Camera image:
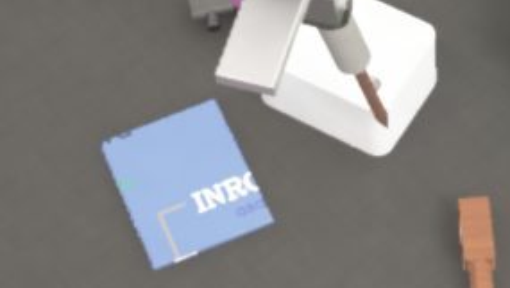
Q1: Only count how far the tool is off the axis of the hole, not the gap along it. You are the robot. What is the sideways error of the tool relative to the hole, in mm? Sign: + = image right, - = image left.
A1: +4.7 mm

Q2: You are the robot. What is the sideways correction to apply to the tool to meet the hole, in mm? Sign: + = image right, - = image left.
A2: -4.7 mm

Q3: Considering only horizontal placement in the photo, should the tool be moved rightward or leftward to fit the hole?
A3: It should be moved leftward.

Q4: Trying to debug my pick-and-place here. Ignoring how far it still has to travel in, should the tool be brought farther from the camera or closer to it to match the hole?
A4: Farther

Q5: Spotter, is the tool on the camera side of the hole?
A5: Yes

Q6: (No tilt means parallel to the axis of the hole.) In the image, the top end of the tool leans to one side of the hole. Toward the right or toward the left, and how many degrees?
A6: Toward the left, 13.5°
